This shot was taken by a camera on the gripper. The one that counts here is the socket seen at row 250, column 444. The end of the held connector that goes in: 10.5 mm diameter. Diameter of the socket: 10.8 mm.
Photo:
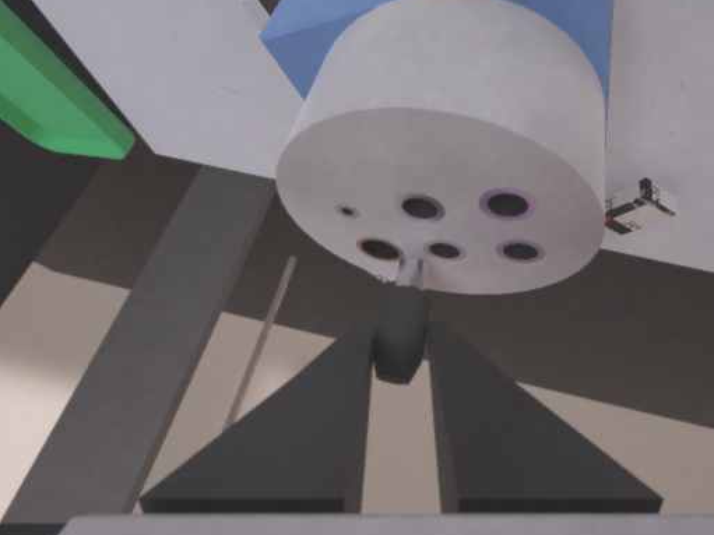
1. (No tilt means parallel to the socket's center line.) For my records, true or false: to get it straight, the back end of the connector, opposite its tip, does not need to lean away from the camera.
False
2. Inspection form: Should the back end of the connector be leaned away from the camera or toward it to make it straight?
The back end should be leaned 3° away from the camera.
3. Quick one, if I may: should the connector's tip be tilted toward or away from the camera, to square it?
Toward
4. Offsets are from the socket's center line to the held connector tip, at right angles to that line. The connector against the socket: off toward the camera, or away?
away
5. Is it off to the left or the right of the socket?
left
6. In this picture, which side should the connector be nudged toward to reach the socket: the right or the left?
It should be nudged toward the right.
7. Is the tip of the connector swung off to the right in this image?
No.
